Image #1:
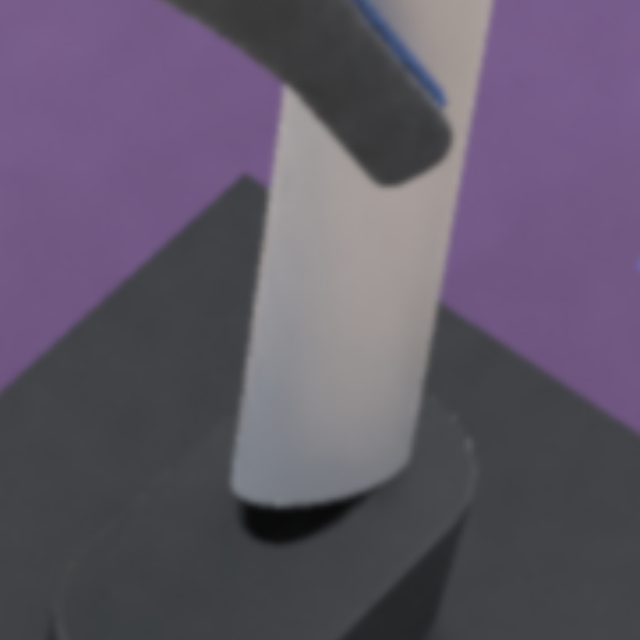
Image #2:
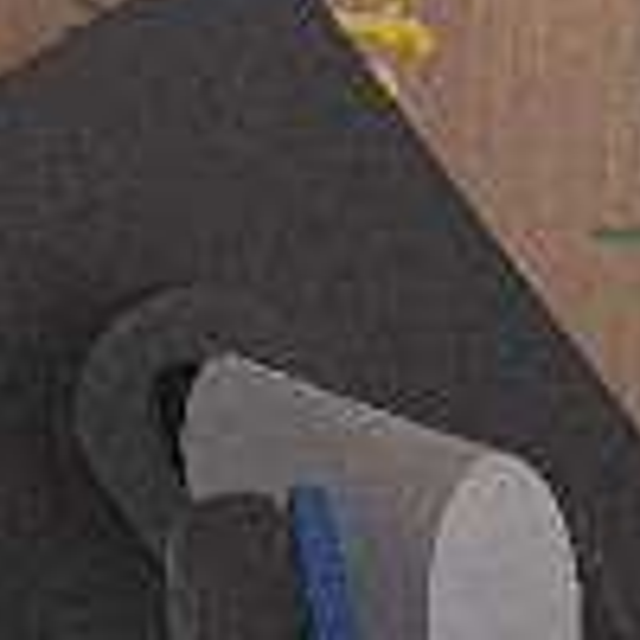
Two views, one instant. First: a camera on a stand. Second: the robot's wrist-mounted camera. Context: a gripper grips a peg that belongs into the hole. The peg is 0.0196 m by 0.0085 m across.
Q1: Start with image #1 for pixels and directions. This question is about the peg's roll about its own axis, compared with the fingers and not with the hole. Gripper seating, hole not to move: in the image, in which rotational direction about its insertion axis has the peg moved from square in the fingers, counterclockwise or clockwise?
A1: Counterclockwise

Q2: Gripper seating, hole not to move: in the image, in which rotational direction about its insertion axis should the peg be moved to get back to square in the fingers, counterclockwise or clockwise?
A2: Clockwise

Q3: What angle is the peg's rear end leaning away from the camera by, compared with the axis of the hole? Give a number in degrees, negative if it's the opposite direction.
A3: +1

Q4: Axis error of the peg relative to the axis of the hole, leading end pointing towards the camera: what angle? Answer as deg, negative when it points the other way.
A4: +1

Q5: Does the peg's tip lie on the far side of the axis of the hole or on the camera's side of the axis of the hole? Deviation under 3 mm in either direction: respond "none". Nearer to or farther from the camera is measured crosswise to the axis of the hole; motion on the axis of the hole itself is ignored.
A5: none

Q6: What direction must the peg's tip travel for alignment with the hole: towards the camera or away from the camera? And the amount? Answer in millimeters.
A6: Towards, 0.5 mm

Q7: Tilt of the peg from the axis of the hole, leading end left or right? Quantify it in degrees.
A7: Right, 3 degrees

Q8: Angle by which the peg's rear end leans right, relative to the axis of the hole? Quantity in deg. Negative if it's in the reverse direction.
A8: -3

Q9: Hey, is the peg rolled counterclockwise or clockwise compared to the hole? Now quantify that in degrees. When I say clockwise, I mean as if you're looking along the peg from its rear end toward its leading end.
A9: Clockwise, 32 degrees
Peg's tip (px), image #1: x=320, y=467
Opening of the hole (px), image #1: x=316, y=474
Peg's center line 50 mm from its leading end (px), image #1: x=374, y=132
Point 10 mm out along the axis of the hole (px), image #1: x=331, y=414
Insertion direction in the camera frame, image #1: [-0.05, 0.65, 0.75]
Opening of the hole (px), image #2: x=229, y=449
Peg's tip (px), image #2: x=227, y=445
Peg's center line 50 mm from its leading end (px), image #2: x=349, y=523
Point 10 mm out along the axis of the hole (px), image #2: x=254, y=458
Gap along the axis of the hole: 0.5 mm
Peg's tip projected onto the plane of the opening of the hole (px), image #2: x=226, y=445
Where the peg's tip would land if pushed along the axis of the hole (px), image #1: x=320, y=470

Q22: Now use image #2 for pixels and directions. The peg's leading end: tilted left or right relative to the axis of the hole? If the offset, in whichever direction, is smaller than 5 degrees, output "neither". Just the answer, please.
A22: neither

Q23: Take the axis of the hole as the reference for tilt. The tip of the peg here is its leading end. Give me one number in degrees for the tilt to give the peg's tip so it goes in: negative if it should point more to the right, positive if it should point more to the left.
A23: +3°
